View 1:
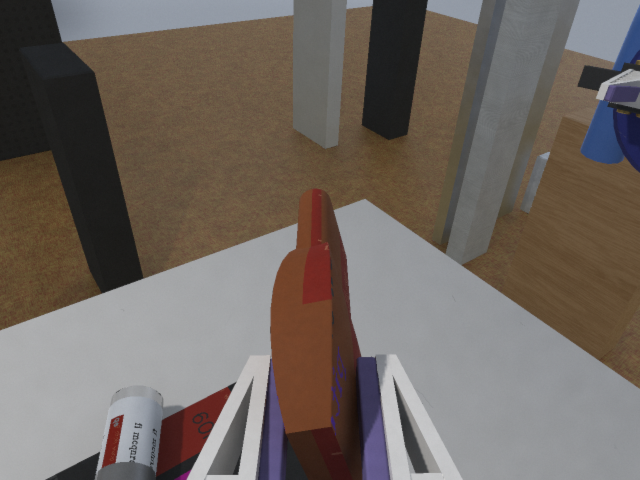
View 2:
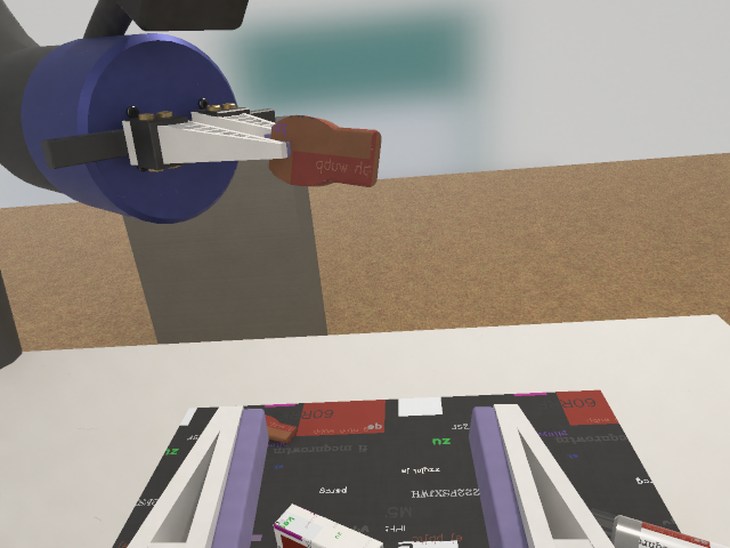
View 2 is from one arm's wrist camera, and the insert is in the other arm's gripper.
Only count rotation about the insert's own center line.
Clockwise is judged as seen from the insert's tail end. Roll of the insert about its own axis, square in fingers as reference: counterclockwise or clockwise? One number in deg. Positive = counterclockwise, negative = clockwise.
13.7
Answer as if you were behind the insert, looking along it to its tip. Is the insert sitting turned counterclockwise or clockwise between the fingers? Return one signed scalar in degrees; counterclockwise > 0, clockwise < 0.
13.7
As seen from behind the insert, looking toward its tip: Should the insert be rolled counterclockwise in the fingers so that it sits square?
no
